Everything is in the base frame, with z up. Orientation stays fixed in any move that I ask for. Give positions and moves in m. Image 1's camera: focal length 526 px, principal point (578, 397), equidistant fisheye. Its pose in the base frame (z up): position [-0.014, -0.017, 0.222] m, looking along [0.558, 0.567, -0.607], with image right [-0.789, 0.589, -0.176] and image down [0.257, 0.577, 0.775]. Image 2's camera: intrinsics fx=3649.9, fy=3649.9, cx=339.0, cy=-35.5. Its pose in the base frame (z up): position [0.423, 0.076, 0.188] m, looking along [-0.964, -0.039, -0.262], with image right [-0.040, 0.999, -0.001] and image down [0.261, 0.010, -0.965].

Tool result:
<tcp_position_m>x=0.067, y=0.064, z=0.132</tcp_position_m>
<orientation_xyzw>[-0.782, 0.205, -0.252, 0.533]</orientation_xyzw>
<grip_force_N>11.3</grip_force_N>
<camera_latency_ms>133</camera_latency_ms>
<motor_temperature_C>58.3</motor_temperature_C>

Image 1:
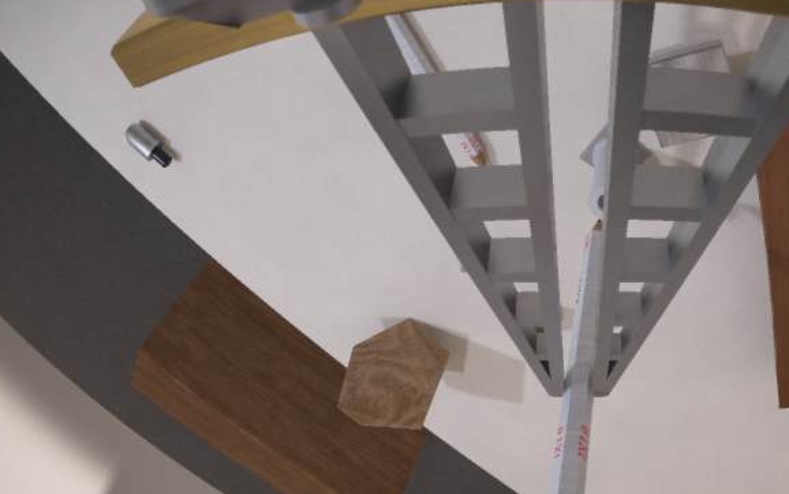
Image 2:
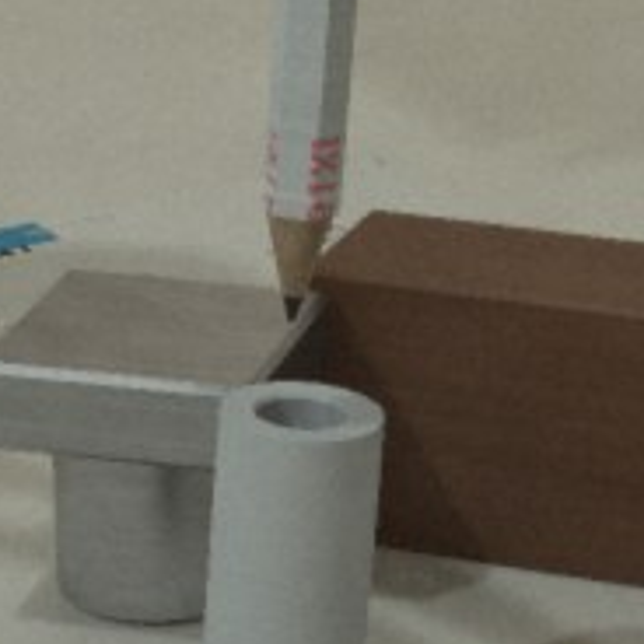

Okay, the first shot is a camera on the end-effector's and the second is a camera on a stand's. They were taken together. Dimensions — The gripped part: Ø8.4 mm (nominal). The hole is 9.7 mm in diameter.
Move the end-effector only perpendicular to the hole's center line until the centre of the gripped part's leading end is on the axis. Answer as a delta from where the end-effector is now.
x=-0.003, y=0.002, z=0.000
